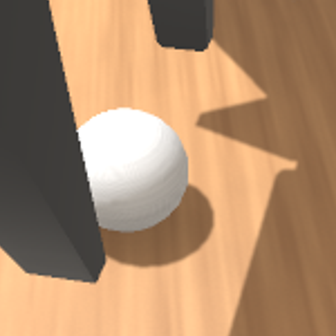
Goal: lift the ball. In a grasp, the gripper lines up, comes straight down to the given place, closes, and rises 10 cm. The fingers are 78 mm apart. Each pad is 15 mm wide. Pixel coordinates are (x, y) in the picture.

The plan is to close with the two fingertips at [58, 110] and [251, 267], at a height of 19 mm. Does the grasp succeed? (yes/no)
yes
